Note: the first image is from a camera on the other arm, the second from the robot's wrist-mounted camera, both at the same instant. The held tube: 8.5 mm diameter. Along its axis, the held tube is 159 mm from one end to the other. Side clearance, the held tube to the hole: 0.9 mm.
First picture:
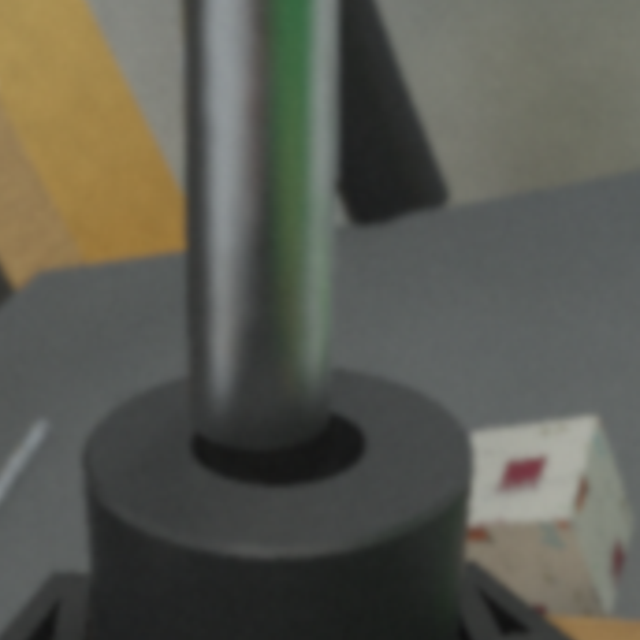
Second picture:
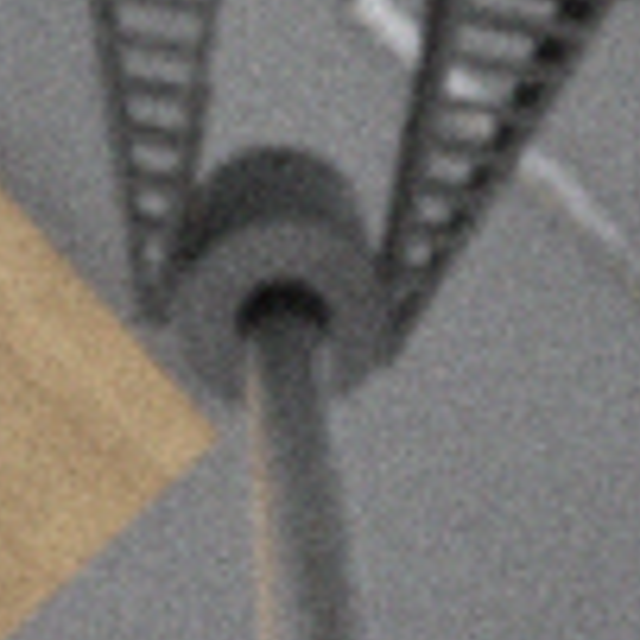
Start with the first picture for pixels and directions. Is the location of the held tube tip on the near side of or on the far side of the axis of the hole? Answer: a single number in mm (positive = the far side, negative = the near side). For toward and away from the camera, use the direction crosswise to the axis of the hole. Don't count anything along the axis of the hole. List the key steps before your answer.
The first picture: tip at [258, 413], hole at [278, 442]
The second picture: tip at [285, 351], hole at [283, 321]
Let g be the gap along the axis, d the offset away from the first picture's camera, and s the offset to the right in the first picture
s ≈ -1.2 mm
In the first picture it looks 1.8 mm out along the axis: 0.88 g + 0.48 d = 1.8
In the second picture it looks 3.3 mm out along the axis: 0.32 g + 0.88 d - 0.35 s = 3.3
Solving: g = 0.3 mm, d = 3.2 mm
Final answer: 3.2
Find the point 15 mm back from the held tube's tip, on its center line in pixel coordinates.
[259, 179]
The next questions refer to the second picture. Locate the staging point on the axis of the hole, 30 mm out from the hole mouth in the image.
[292, 423]
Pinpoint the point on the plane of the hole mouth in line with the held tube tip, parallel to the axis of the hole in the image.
[285, 350]
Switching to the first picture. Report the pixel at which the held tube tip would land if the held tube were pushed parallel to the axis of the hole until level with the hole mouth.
[258, 418]
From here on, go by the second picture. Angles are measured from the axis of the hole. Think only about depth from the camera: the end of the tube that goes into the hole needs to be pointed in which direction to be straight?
Toward the camera
